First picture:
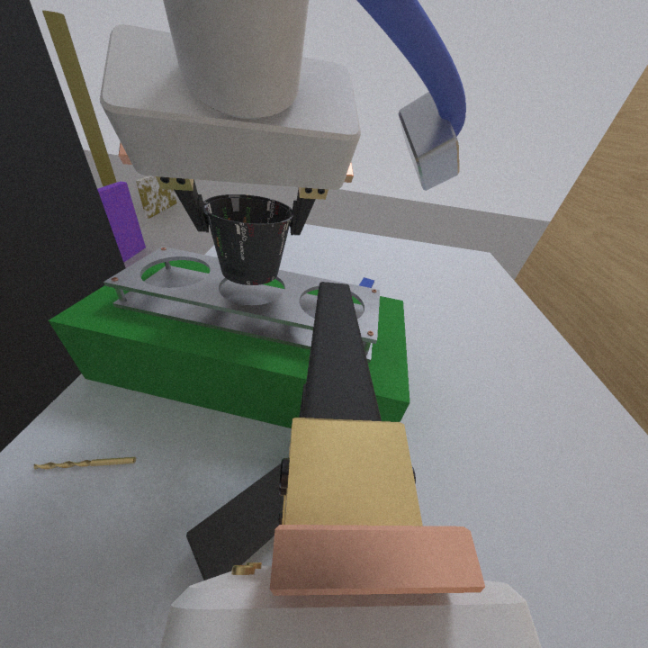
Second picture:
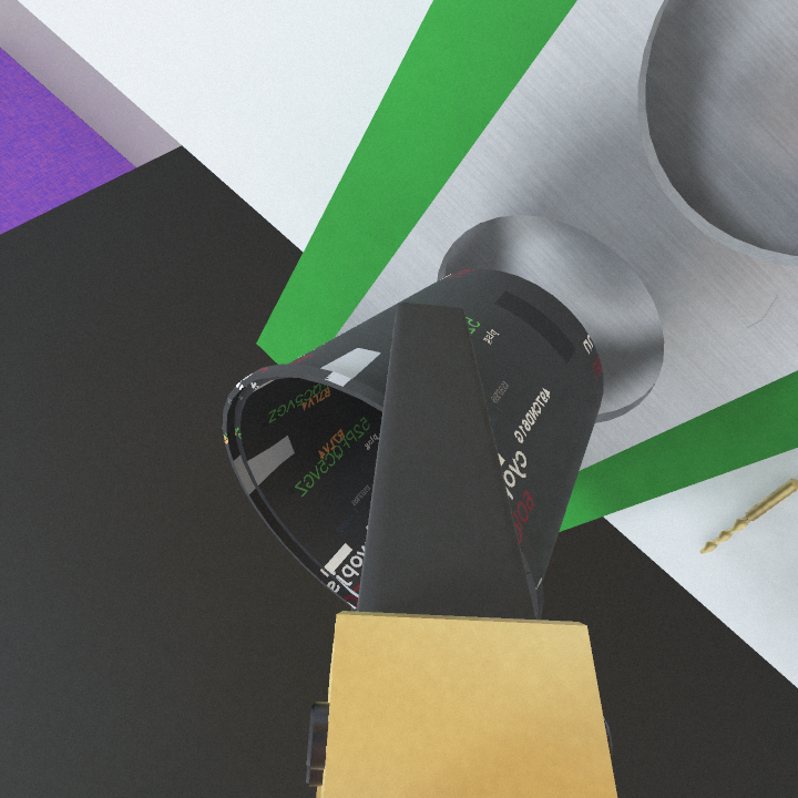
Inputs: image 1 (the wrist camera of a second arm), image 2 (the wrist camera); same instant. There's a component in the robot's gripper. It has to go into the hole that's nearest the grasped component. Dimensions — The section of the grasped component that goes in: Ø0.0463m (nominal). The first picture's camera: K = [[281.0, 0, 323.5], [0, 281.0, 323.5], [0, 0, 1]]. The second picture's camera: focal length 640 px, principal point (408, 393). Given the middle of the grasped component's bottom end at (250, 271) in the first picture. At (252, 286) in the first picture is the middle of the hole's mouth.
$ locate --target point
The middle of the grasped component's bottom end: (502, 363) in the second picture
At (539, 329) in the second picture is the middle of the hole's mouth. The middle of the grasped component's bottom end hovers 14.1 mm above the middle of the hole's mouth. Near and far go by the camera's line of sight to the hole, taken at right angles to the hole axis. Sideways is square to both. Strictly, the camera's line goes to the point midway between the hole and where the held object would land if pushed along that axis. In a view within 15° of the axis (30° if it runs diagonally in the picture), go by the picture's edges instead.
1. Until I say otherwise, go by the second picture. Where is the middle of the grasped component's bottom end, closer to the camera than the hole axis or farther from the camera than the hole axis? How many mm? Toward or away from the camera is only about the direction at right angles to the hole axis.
farther, 2 mm
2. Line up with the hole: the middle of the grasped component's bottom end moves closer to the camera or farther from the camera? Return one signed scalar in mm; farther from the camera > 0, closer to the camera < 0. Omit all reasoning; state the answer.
-2
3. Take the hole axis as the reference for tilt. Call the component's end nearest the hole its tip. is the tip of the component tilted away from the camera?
yes
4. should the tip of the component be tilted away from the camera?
no
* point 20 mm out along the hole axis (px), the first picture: (251, 265)
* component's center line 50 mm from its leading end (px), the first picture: (249, 211)
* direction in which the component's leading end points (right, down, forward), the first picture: [-0.15, 0.77, 0.61]
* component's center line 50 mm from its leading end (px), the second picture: (371, 518)
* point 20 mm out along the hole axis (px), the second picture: (499, 379)
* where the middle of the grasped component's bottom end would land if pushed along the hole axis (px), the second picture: (529, 329)
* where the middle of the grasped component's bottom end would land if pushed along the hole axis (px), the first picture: (251, 285)
